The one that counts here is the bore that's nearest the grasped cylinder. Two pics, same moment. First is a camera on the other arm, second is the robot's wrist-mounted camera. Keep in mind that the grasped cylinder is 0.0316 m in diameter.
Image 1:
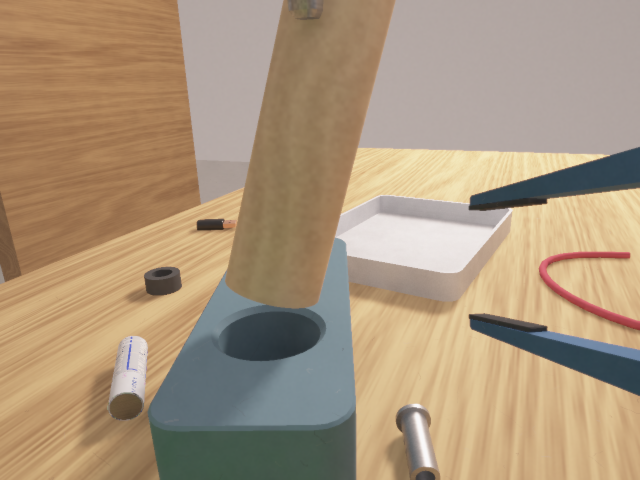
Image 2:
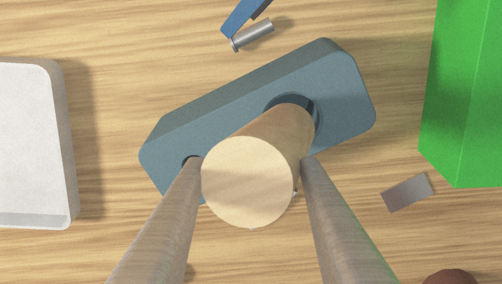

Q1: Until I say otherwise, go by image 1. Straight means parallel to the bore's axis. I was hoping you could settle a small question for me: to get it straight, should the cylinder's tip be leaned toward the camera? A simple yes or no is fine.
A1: No
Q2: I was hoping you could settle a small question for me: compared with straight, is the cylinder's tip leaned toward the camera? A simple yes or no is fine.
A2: Yes
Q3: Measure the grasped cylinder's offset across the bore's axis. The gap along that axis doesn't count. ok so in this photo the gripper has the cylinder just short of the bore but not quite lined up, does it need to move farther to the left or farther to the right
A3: farther to the left
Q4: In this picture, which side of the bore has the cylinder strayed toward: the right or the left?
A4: It has strayed toward the right.
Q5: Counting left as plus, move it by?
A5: 2.0 mm
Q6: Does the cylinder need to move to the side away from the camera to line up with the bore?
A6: No
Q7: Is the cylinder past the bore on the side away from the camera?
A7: Yes
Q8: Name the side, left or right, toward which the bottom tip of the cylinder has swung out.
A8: left
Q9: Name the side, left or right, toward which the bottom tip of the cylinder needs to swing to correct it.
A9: right
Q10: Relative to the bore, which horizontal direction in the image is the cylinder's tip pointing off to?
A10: Left
